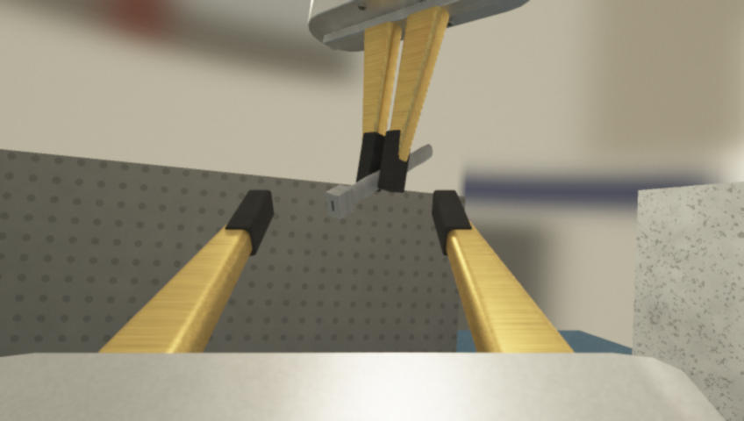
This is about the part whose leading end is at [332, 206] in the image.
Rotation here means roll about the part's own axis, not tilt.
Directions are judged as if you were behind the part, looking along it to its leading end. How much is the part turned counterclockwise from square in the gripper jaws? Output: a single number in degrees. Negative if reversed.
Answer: 11
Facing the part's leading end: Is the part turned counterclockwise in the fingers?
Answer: No
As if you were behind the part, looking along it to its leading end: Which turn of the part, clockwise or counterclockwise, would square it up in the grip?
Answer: Clockwise
